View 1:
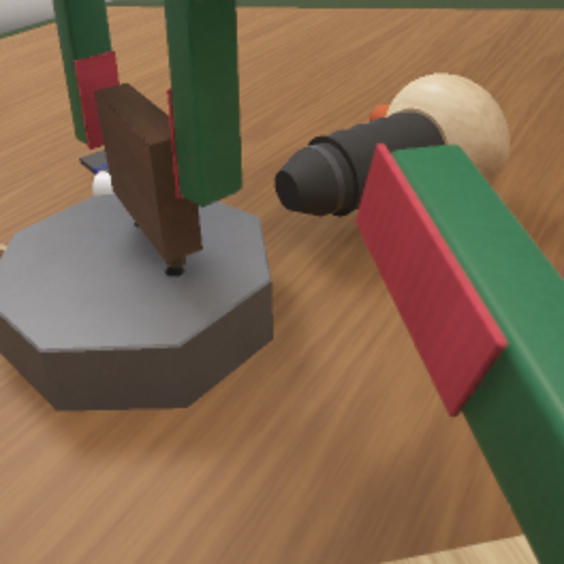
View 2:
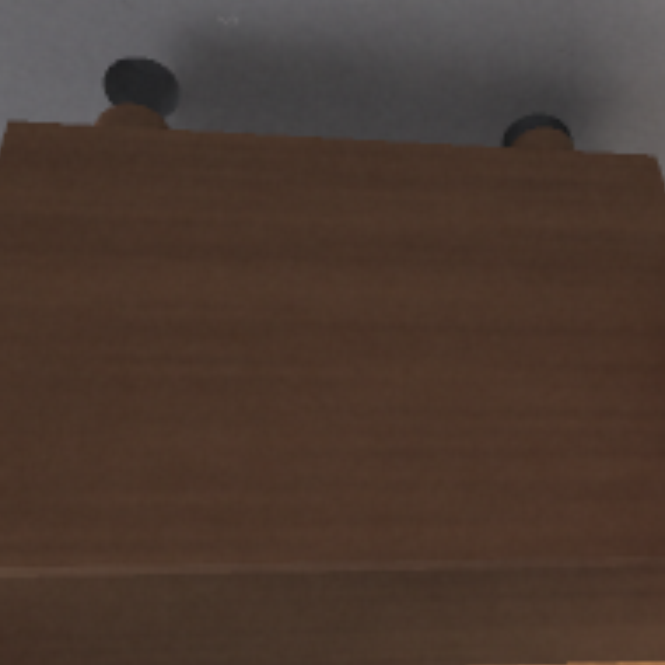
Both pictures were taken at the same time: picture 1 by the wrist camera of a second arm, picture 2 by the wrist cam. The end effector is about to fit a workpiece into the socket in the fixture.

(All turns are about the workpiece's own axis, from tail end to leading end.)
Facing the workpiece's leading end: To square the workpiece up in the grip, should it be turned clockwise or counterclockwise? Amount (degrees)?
13° clockwise

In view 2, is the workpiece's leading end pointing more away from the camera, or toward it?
Away

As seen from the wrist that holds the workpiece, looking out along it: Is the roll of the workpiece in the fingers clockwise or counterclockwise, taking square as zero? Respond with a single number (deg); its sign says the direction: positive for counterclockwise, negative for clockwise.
-13
